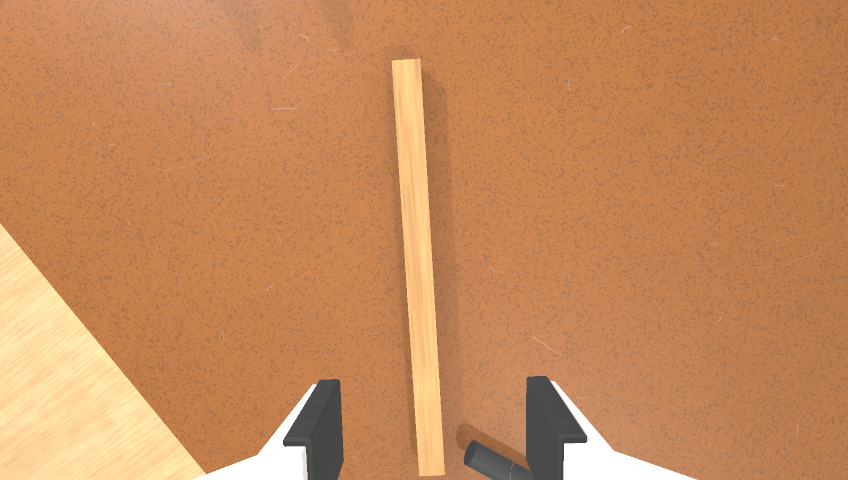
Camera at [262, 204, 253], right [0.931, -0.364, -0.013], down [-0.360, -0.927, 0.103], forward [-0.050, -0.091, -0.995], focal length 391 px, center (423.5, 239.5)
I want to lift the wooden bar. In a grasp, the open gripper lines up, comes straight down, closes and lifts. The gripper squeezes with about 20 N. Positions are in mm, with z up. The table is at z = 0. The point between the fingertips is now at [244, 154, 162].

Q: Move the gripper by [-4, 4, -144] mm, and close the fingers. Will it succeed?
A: No
